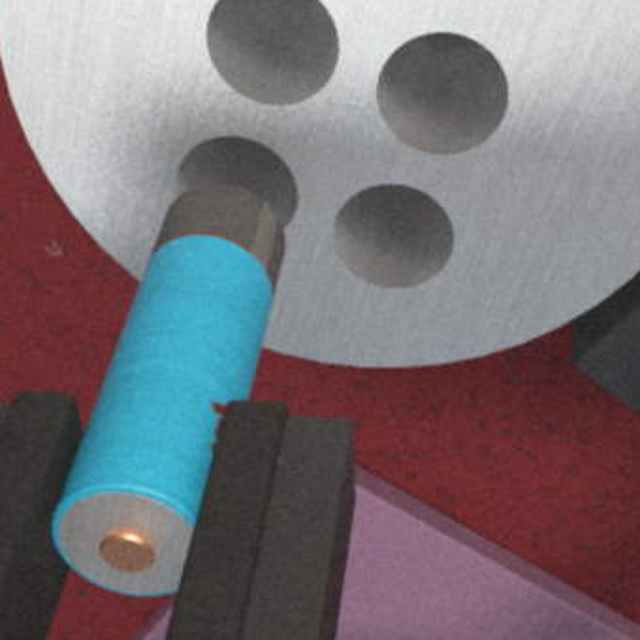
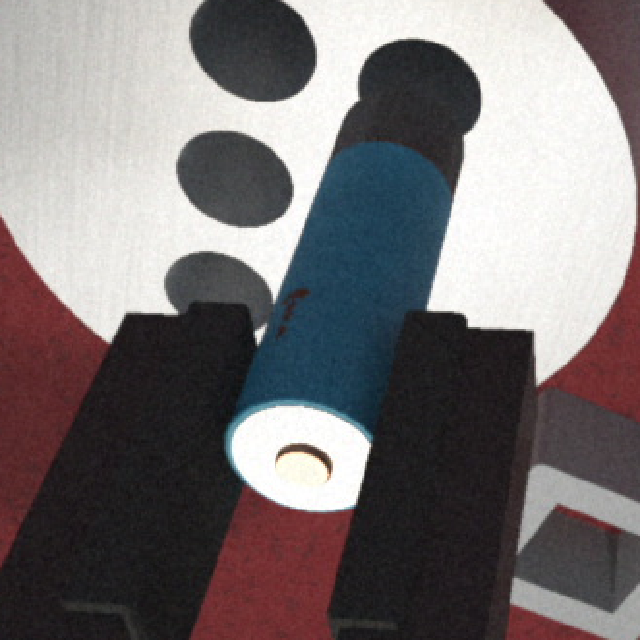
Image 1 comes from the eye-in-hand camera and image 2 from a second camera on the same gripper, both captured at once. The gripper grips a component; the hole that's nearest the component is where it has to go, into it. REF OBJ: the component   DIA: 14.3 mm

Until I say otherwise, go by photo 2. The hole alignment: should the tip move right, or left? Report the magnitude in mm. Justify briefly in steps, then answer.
Tip at (403, 142), hole at (419, 94)
Gap along the axis ≈ 9.9 mm
Pushed straight in, it lands at (417, 95)
Its miss has a component of 2.1 px left
Scale that way ≈ 8.56 px/mm
Offset = 2.1 / 8.56 = 0.2 mm
Answer: 0.2 mm right
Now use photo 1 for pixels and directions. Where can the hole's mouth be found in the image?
(236, 192)
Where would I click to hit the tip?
(225, 236)
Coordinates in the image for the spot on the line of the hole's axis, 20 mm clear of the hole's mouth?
(206, 285)
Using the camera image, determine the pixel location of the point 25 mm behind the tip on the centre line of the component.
(183, 370)
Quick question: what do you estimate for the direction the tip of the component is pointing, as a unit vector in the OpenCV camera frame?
[0.09, -0.68, 0.72]
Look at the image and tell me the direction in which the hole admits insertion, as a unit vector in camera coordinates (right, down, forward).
[0.09, -0.68, 0.73]
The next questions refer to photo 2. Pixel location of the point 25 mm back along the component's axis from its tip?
(360, 280)
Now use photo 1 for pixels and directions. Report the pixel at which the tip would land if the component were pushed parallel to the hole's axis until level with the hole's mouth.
(239, 191)
